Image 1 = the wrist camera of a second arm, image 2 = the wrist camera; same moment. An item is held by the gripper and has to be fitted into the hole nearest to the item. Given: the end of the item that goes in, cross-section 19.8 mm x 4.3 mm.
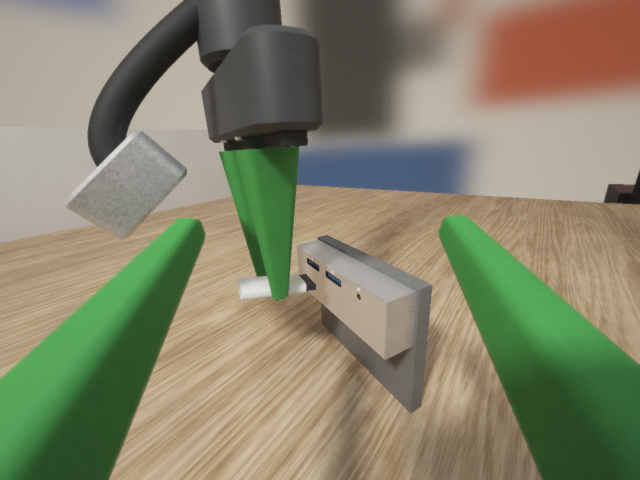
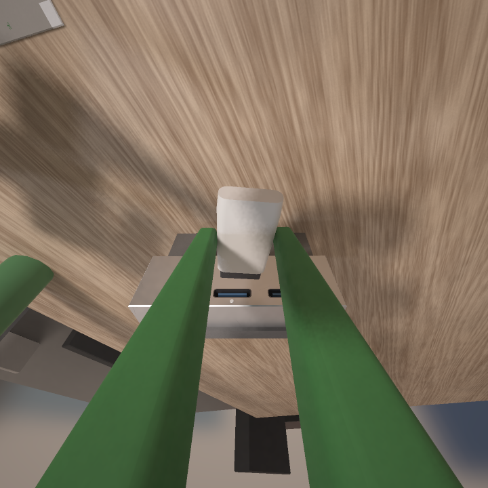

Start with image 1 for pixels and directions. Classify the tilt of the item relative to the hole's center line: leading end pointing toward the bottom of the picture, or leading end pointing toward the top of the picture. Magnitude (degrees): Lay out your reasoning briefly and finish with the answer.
Leading end at (310, 281)
30 mm back along its center line: (268, 286)
If it were straight, that would be at (270, 293)
The difference has a component of 7.6 px toward the top of the picture
At about 1.54 px/mm, that's 7.6 / 1.54 = 4.9 mm
Its back end leans asin(4.9 / 30) = 9° that way, so its leading end points toward the bottom of the picture
=> Down, 9 degrees
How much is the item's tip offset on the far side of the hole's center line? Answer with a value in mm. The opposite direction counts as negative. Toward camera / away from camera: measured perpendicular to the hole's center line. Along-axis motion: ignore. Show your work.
Image 1: leading end at (310, 281), hole at (332, 278)
Image 2: leading end at (240, 275), hole at (232, 293)
Let g be the gap along the axis, d the offset away from image 1's camera, and s the offset downward in image 1
s ≈ -2.4 mm
In image 1 it looks 15.4 mm out along the axis: 0.89 g + 0.46 d = 15.4
In image 2 it looks 4.6 mm across the axis (right is positive): 0.92 d - 0.39 s = 4.6
Solving: g = 15.2 mm, d = 4.0 mm
=> 4.0
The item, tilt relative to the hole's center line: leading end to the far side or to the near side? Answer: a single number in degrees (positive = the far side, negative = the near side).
-1
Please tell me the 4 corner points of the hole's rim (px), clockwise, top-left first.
(325, 270), (340, 281), (340, 287), (325, 276)
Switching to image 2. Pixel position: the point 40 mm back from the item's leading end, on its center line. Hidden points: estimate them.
(248, 214)
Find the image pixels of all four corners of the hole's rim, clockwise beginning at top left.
(214, 289), (250, 289), (250, 296), (213, 296)
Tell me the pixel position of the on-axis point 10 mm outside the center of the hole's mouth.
(231, 281)
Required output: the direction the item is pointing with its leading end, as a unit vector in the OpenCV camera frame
[-0.09, 0.66, 0.75]
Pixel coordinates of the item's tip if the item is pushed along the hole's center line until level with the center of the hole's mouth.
(240, 293)
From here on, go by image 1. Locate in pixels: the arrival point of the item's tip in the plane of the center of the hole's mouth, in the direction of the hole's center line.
(329, 276)
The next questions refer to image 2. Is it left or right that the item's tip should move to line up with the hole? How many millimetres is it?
Left, 4.6 mm
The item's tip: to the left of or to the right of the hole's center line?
Right
